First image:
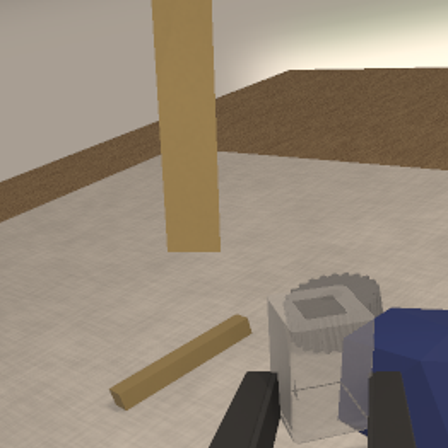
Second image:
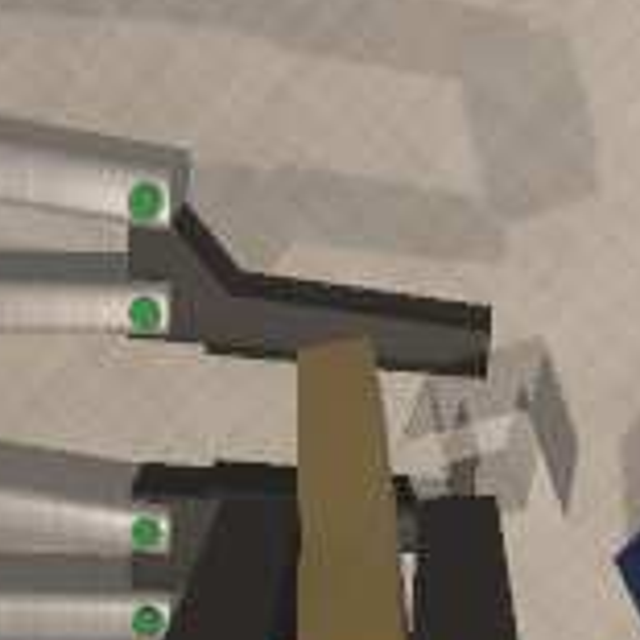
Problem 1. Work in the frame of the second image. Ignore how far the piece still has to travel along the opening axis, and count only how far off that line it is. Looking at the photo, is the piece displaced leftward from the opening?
Yes
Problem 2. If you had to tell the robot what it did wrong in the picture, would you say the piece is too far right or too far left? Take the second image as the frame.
I'd say it's too far left.
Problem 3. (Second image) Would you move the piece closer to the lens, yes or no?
No
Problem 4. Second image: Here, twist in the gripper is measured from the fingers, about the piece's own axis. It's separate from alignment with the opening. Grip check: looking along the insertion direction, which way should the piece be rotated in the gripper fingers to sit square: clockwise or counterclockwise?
Clockwise
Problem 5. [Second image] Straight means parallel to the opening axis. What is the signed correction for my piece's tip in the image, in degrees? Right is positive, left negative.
12°
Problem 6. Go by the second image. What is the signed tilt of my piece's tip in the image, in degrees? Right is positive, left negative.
-12°
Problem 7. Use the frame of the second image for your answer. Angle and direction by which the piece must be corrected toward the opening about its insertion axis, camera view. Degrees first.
10° counterclockwise
